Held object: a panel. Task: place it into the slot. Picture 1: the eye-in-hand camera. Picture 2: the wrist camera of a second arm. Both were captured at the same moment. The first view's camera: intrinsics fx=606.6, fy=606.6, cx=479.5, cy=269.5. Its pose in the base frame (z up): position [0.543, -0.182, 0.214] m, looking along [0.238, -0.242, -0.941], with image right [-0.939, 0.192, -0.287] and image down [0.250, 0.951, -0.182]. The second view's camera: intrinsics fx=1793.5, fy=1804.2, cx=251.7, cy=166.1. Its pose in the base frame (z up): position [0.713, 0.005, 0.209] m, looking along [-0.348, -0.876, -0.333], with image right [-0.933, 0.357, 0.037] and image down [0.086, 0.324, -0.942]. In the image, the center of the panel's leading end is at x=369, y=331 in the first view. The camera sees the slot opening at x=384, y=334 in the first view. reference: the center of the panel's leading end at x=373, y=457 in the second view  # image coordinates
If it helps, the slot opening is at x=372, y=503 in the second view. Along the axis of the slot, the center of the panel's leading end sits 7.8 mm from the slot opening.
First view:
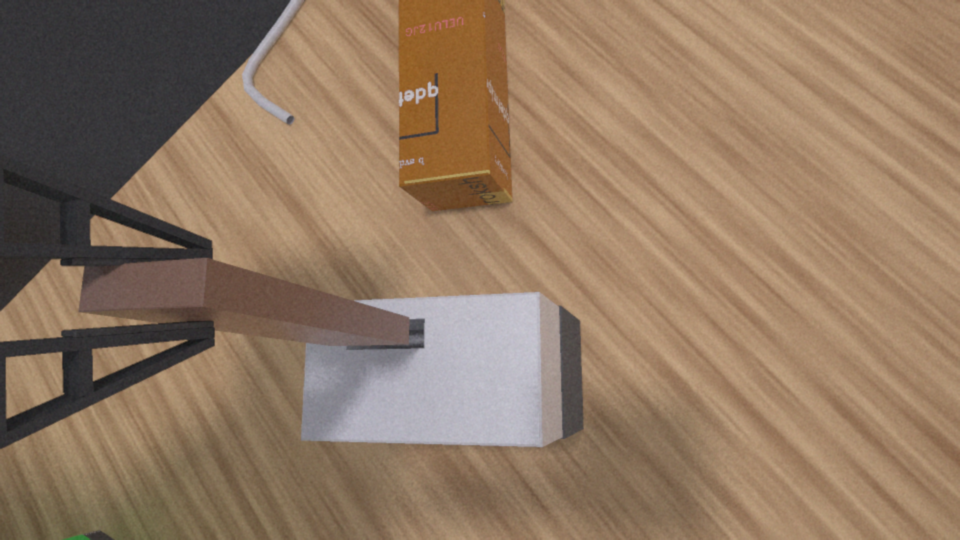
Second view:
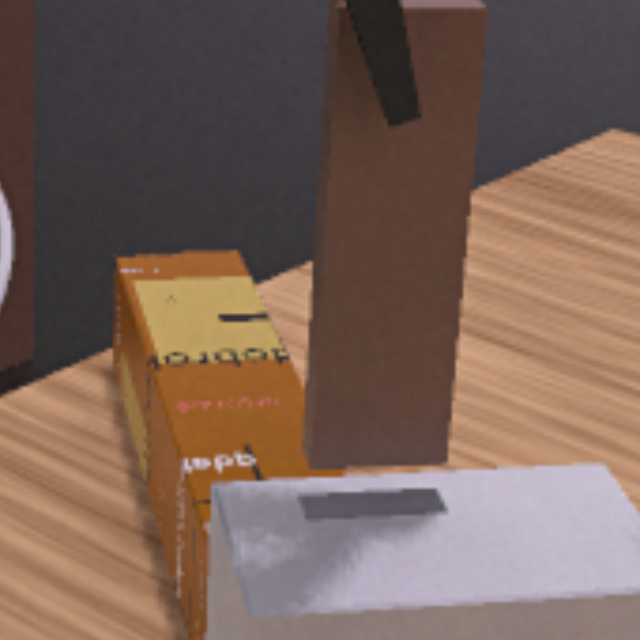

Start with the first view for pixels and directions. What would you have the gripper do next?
It's lined up and straight, so guide it straight in.
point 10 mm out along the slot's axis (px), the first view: x=366, y=331
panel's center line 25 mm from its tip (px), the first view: x=314, y=320
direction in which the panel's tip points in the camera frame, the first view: [0.28, 0.19, 0.94]
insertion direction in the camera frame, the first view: [0.29, 0.18, 0.94]
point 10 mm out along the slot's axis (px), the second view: x=376, y=444
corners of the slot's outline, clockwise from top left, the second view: x=297, y=494, x=435, y=487, x=448, y=512, x=306, y=520
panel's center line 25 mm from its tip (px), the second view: x=385, y=301
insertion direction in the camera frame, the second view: [-0.04, 0.94, 0.33]
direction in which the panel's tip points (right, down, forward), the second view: [-0.05, 0.94, 0.33]
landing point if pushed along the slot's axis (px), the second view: x=370, y=503
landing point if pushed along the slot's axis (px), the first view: x=383, y=334
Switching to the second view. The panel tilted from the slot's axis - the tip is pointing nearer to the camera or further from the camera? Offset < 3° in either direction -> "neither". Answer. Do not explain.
neither
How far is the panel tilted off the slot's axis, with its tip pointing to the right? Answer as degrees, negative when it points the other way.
-1
